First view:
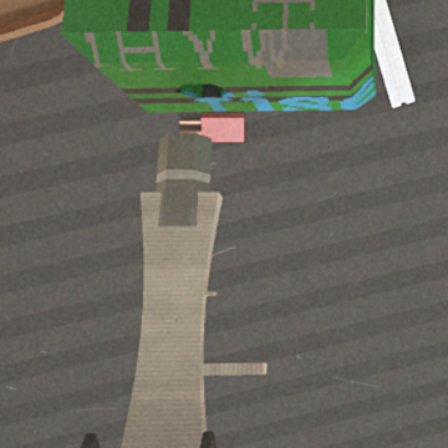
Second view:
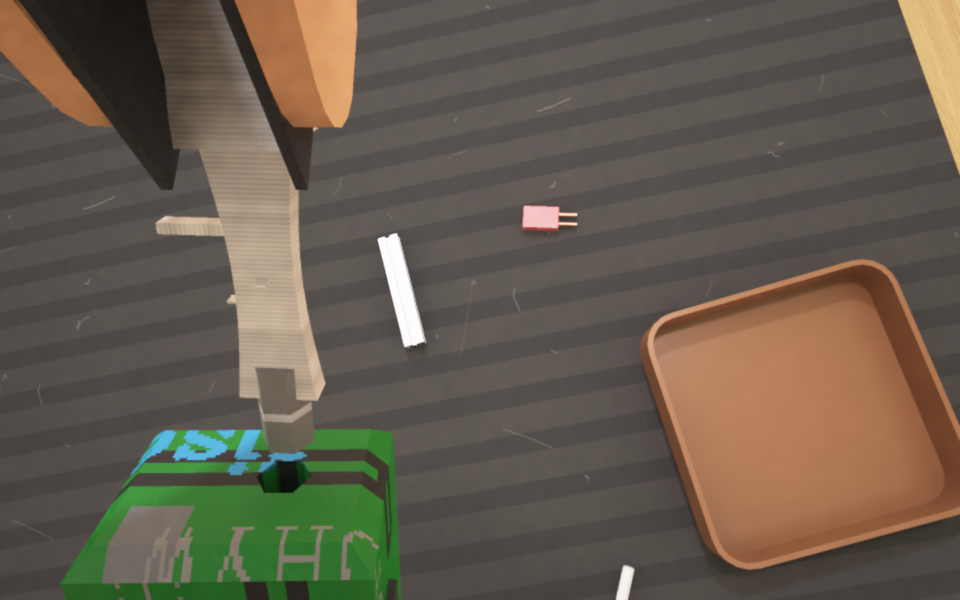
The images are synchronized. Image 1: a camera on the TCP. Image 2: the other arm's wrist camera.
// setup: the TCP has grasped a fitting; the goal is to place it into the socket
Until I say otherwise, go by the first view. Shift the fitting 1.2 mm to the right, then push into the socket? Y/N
No. Twist the fitting 5° anticlockwise, as seen from its tail end. Then make that move, and push it straight in.
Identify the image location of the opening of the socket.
[202, 90]
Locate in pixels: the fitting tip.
[186, 137]
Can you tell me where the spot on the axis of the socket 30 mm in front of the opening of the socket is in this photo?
[180, 434]
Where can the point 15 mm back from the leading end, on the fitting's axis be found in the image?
[174, 305]
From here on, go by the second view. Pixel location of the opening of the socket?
[284, 476]
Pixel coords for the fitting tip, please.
[289, 439]
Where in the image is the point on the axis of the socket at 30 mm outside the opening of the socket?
[239, 161]
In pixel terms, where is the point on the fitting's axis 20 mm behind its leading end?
[261, 231]
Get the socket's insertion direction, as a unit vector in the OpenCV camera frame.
[-0.01, 0.90, 0.44]
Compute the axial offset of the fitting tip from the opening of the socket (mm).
4.6 mm
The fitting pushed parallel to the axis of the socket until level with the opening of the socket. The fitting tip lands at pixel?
[295, 479]
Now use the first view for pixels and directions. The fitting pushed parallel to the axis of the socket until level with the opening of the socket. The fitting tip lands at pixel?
[189, 89]
